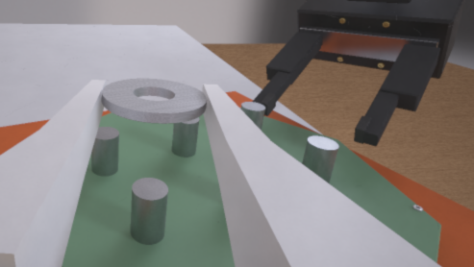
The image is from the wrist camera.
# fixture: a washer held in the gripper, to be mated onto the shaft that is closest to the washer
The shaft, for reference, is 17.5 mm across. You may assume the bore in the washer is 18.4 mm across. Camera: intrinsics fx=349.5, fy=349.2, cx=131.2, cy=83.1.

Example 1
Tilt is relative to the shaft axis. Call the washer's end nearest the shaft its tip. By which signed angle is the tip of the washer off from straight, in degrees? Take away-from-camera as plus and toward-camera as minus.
-2.5°

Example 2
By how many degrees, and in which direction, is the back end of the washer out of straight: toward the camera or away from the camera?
2.5°, away from the camera

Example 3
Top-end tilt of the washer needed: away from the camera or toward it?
The top end needs tilting 2.5° toward the camera.

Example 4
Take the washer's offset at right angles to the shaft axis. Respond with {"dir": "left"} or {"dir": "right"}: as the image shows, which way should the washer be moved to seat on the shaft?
{"dir": "right"}

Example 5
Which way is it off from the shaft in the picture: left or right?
Left
